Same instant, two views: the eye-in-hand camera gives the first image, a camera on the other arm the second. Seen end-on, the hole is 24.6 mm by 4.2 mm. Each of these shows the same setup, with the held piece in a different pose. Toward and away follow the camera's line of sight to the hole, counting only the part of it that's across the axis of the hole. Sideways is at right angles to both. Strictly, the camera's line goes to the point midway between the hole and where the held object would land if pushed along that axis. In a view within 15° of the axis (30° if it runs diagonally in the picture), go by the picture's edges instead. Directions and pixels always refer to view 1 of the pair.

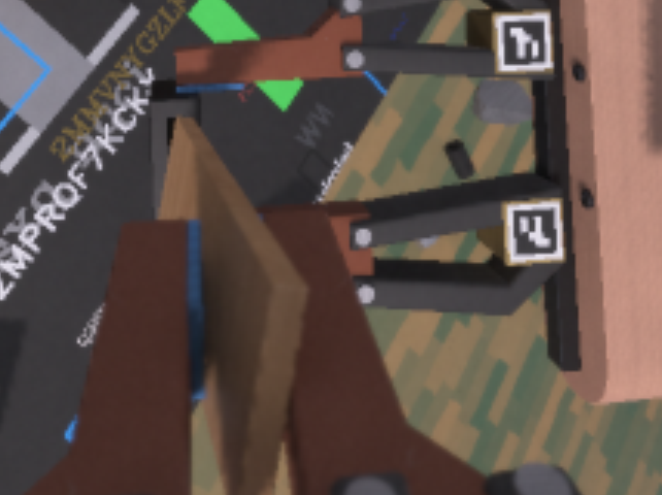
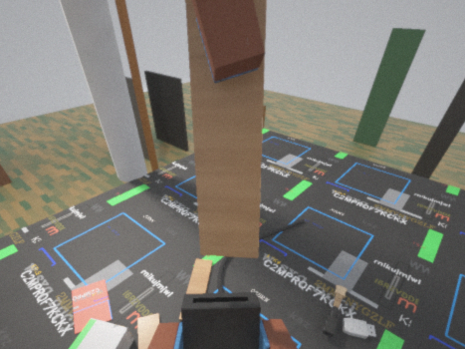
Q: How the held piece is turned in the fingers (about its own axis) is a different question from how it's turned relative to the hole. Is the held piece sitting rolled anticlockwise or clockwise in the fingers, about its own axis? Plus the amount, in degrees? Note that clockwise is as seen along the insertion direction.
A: 13 deg clockwise

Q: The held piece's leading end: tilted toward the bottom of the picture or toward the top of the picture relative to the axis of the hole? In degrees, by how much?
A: 1 deg up

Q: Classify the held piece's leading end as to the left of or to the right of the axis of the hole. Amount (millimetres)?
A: 0.8 mm left

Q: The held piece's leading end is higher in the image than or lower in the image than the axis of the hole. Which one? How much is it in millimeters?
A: 3.8 mm higher

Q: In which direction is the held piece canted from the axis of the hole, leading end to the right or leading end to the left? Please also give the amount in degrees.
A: 5 deg left

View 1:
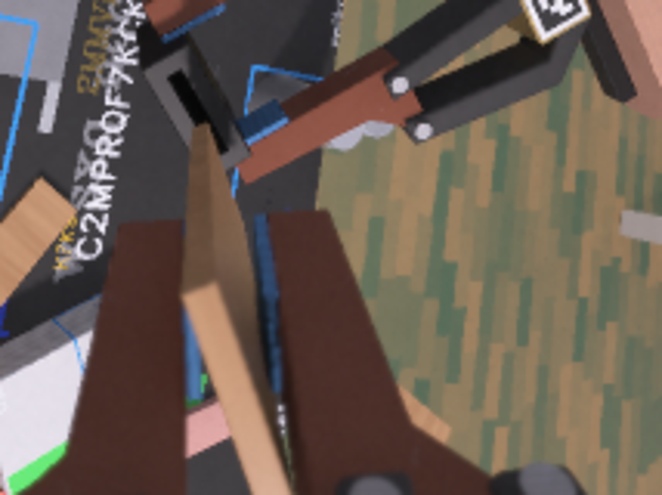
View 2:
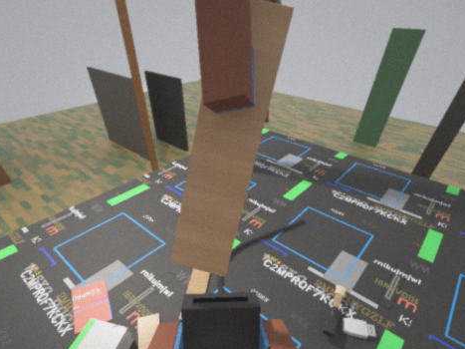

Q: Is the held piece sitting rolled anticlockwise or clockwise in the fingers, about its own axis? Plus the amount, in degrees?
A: 18 deg anticlockwise

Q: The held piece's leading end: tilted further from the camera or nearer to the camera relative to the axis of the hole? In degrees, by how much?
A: 13 deg further

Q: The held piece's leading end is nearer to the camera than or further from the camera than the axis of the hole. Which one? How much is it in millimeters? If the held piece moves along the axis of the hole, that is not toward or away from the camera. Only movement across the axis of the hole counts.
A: 9.7 mm further

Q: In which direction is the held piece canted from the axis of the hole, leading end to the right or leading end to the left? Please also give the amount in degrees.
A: 3 deg right

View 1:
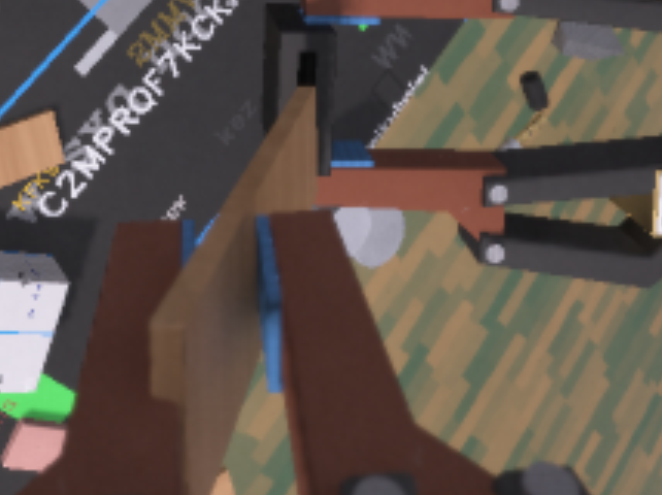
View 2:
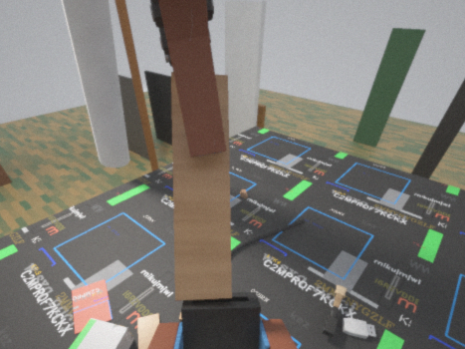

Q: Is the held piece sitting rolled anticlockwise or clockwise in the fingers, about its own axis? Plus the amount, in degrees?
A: 0 deg

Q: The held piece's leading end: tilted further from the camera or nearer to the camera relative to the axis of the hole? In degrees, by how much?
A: 7 deg further

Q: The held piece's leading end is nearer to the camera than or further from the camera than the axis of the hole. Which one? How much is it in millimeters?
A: 7.0 mm further

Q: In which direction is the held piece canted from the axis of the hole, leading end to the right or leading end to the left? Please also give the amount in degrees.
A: 15 deg right
